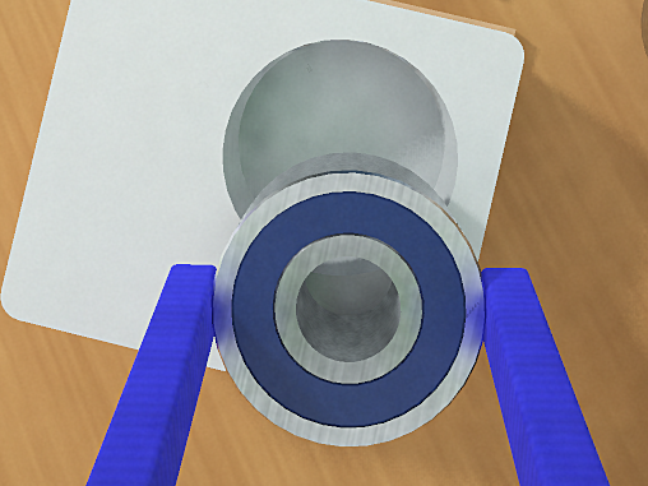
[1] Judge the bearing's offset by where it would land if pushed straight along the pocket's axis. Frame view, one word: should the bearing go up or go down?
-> up
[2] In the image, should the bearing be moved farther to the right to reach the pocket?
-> No
